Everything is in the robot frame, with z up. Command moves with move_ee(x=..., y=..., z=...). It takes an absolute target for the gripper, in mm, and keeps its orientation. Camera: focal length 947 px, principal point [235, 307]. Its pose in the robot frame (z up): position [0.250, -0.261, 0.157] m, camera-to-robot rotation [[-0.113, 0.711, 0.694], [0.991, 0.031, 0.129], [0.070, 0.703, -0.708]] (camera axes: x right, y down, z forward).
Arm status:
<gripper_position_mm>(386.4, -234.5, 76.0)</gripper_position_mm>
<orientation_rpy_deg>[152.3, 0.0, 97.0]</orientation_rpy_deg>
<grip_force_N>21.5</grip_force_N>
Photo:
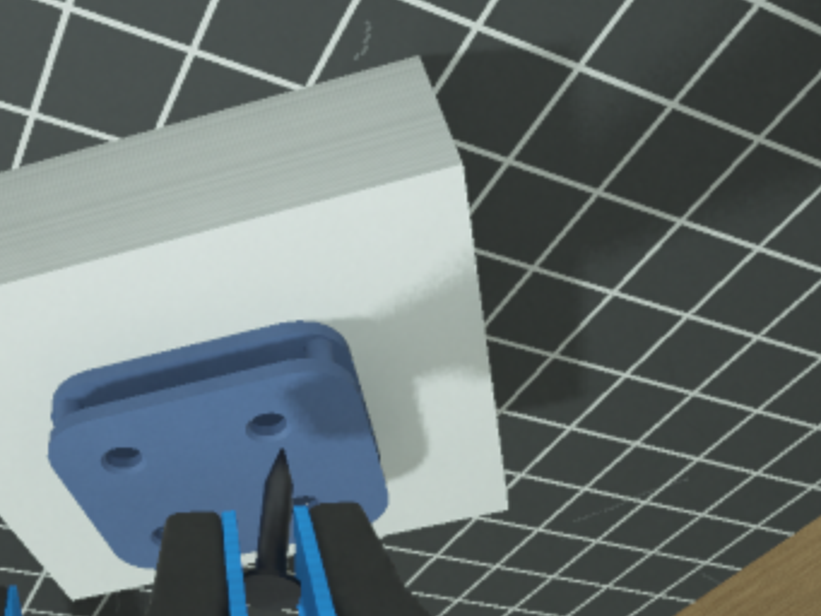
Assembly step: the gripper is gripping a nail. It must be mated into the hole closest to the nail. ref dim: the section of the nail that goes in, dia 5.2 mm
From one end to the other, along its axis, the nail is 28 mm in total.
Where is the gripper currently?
(386.4, -234.5, 76.0)
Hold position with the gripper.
move_ee(x=386.4, y=-234.5, z=76.0)
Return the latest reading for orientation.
[152.3, 0.0, 97.0]
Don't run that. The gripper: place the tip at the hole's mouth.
move_ee(x=390.9, y=-235.6, z=67.7)
